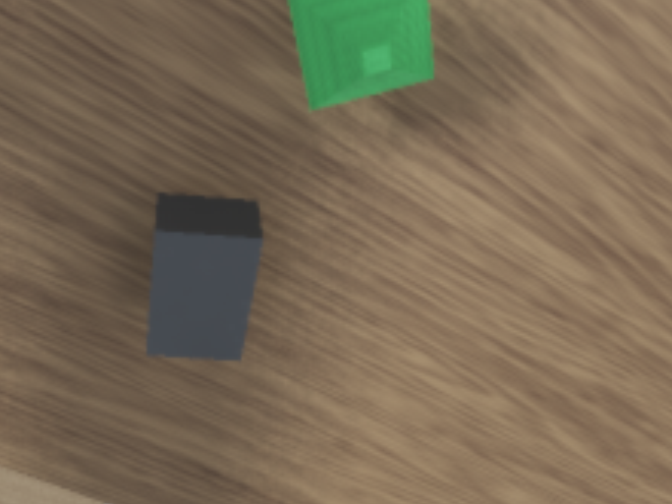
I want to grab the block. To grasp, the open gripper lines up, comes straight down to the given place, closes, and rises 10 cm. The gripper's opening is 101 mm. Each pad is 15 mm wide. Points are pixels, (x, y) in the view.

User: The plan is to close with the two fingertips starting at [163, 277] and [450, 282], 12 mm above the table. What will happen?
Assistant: A finger hits the block on the way in.
